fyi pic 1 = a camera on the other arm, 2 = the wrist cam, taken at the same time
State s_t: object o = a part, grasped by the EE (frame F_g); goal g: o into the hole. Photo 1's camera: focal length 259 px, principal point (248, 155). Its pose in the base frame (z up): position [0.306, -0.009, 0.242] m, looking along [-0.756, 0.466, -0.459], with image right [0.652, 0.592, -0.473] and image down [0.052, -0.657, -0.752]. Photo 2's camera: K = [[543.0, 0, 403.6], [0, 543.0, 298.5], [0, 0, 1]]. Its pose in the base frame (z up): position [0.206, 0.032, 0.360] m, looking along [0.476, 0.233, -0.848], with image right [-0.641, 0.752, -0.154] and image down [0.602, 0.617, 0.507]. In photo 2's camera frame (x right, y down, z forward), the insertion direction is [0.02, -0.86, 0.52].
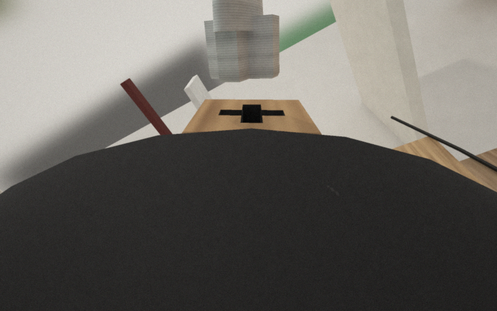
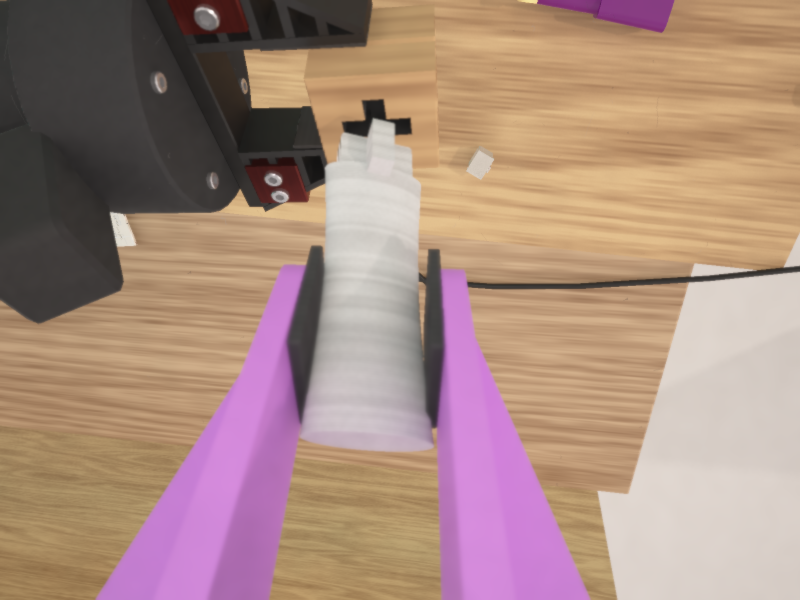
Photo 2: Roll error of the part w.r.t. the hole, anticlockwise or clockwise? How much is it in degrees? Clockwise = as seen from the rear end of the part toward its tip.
Clockwise, 22°
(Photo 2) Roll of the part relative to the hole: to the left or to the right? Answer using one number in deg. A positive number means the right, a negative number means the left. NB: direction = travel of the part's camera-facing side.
22
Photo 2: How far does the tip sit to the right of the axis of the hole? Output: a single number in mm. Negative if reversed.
-0.3
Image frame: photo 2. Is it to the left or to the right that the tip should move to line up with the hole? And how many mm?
Right, 0.3 mm
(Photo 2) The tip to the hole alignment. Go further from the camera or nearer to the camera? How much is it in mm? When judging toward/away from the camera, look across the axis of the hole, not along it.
Further, 2.0 mm
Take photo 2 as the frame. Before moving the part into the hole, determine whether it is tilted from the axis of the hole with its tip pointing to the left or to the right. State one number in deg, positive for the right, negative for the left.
-2
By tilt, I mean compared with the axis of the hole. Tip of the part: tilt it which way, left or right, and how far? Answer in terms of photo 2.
2° to the right
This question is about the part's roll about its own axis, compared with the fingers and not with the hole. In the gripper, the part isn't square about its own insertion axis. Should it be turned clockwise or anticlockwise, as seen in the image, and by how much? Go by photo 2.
anticlockwise, 16°
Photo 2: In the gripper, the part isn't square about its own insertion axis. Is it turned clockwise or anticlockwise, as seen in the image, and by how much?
clockwise, 16°
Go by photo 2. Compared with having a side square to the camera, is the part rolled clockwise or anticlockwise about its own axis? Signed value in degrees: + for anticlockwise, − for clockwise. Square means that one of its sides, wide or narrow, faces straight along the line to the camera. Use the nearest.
-13
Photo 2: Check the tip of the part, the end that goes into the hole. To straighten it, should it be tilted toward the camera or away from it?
Toward the camera
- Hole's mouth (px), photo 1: (251, 112)
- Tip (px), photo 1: (244, 77)
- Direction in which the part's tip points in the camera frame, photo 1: [0.05, 0.92, 0.39]
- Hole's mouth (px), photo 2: (377, 128)
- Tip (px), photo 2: (374, 147)
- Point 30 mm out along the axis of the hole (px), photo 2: (371, 217)
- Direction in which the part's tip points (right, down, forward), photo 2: [-0.02, -0.82, 0.57]
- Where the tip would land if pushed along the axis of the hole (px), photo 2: (376, 121)
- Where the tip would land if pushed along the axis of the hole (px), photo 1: (244, 112)
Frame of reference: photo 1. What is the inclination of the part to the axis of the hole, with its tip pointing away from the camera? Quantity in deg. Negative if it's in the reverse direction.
-2
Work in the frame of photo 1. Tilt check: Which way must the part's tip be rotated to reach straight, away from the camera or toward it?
The tip must be rotated 2° away from the camera.
